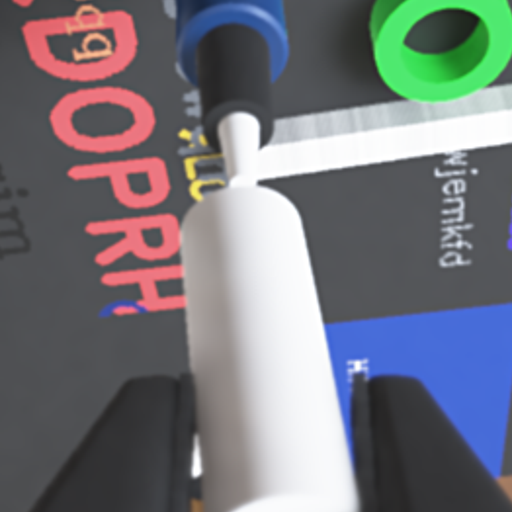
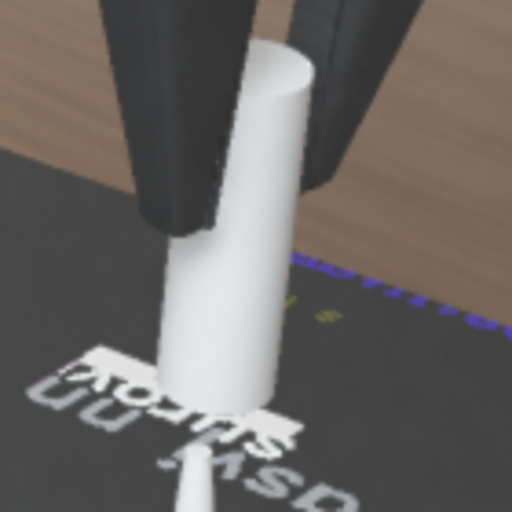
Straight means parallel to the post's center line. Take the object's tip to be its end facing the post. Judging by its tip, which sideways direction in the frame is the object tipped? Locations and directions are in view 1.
Left
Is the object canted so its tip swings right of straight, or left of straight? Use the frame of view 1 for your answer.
Left
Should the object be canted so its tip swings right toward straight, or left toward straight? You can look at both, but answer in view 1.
Right
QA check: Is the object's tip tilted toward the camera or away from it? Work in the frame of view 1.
The tip is tilted 5° away from the camera.
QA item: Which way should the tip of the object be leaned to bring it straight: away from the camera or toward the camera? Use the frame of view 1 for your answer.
The tip should be leaned 5° toward the camera.
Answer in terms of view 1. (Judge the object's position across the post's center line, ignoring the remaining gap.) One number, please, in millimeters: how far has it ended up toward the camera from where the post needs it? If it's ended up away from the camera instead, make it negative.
+1.2 mm
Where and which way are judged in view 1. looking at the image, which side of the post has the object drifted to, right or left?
left
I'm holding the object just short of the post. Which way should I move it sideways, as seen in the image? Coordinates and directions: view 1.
Right.
